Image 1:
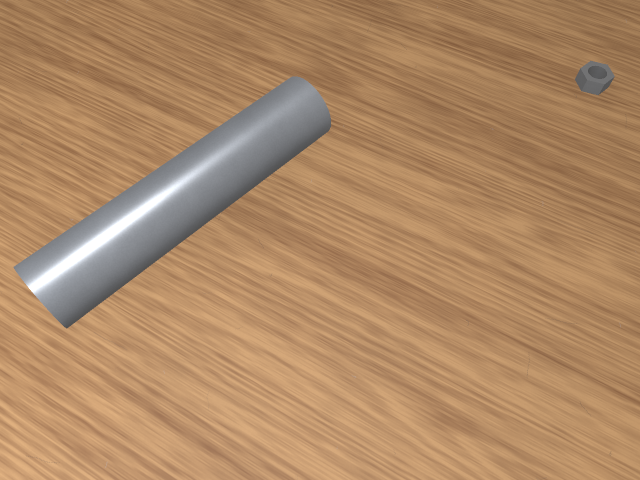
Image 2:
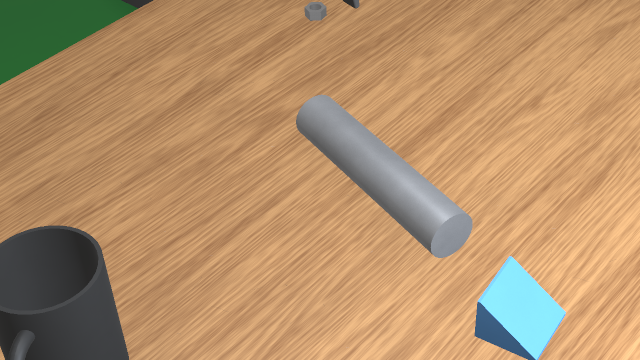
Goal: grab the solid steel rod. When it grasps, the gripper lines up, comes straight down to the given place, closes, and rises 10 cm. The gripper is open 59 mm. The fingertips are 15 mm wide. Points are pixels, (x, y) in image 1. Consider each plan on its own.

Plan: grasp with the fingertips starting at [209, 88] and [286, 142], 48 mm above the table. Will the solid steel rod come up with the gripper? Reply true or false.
false

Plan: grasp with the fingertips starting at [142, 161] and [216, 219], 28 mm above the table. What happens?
It slips out of the fingers as they lift.
